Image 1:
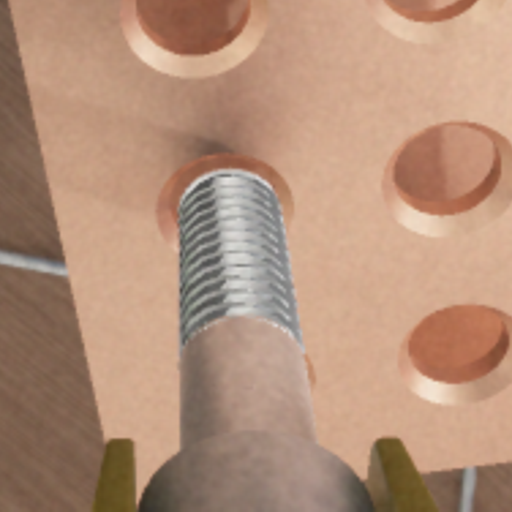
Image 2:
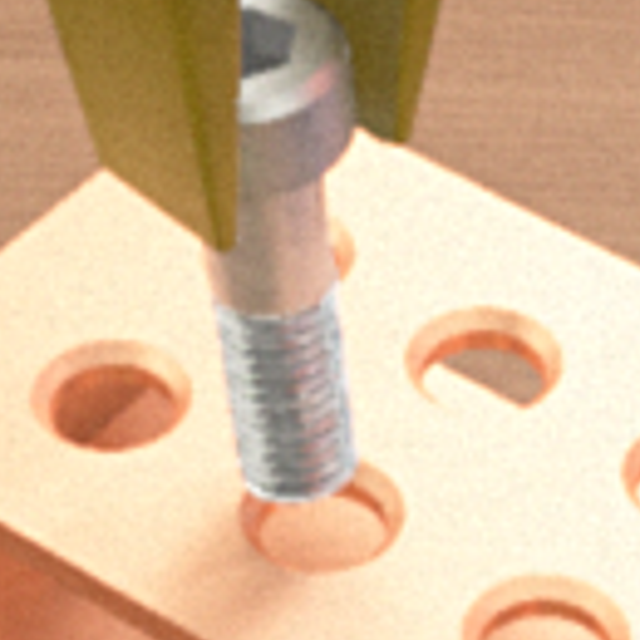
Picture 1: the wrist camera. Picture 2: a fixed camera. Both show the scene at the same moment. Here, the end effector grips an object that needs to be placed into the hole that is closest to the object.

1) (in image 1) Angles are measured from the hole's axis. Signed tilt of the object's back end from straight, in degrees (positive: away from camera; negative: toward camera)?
-4.2°
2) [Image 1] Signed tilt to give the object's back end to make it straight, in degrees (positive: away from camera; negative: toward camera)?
+4.2°
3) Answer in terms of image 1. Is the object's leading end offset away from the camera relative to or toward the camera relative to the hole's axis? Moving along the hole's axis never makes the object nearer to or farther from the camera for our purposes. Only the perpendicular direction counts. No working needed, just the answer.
Toward
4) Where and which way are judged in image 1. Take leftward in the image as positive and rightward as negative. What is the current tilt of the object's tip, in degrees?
-2.3°
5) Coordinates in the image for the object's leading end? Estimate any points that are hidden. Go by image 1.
(229, 211)
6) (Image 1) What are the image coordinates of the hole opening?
(224, 211)
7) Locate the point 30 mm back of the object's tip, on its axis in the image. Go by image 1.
(246, 415)
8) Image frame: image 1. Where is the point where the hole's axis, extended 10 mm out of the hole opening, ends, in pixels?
(233, 270)
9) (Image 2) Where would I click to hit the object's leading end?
(298, 464)
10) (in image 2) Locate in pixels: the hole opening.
(322, 512)
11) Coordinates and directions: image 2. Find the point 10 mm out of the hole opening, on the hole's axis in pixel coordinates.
(320, 438)
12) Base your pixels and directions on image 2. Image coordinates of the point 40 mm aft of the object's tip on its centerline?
(253, 142)
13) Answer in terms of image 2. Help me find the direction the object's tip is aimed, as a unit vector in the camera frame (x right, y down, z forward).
[0.07, 0.68, 0.73]
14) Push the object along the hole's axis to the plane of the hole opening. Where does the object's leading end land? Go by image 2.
(299, 494)
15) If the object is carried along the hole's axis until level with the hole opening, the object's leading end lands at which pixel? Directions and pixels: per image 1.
(225, 188)
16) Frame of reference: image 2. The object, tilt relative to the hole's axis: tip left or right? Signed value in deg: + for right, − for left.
4.8
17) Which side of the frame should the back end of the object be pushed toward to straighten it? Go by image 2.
Right
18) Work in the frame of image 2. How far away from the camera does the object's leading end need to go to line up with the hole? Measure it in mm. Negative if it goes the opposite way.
-2.4
